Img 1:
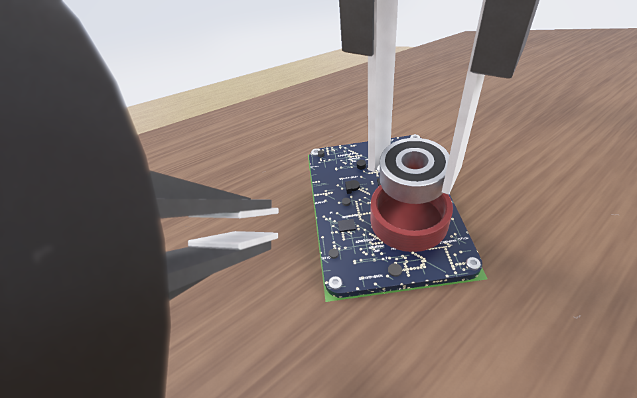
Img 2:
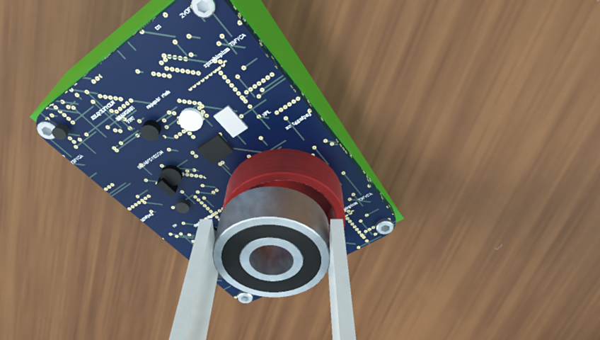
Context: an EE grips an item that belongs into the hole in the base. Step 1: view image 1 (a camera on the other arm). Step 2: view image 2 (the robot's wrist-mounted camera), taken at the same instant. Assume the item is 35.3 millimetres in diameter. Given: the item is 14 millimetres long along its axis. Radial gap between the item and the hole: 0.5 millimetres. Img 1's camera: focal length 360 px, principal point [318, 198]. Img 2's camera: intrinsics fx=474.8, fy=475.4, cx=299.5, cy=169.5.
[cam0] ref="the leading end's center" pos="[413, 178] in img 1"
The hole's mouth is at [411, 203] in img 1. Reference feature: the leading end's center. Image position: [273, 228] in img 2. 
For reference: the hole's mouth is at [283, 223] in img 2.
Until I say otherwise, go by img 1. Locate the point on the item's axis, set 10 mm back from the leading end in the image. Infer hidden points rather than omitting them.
[414, 165]
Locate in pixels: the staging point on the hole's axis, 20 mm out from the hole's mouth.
[414, 176]
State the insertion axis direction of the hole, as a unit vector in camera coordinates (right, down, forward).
[0.10, 0.67, 0.73]
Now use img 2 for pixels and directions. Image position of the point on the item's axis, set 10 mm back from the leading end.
[272, 251]
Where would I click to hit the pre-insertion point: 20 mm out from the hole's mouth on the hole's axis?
[281, 265]
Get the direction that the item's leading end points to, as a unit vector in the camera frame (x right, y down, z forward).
[0.01, -0.61, 0.79]
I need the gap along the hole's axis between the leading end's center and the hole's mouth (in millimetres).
11.1 mm
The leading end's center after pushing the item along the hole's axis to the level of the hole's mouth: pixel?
[275, 206]
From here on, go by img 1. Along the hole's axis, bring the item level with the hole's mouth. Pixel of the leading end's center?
[411, 192]
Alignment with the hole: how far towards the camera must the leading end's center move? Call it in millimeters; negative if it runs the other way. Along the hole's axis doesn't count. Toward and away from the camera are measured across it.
+7.9
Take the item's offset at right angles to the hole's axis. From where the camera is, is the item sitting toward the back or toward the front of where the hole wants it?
back
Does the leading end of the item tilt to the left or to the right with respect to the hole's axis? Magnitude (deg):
Right, 1 deg
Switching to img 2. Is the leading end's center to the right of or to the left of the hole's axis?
Left
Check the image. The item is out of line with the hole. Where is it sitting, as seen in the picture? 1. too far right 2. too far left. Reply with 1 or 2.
2
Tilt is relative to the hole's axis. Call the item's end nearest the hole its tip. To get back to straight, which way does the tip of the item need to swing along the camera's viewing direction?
Away from the camera
